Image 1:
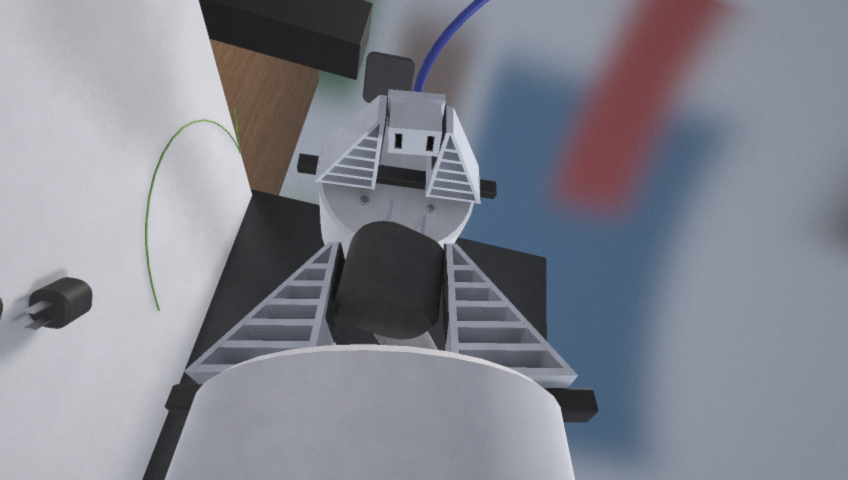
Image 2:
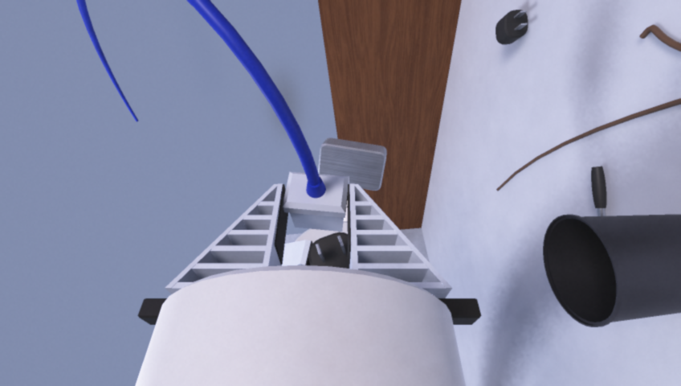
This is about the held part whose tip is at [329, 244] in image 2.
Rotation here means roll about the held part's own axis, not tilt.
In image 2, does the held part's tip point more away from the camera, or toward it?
Toward
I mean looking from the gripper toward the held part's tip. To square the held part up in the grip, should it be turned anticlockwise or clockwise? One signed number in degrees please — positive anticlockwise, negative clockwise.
30
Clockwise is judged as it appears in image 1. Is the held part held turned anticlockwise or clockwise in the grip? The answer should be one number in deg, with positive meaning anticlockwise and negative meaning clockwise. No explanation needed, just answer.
-30
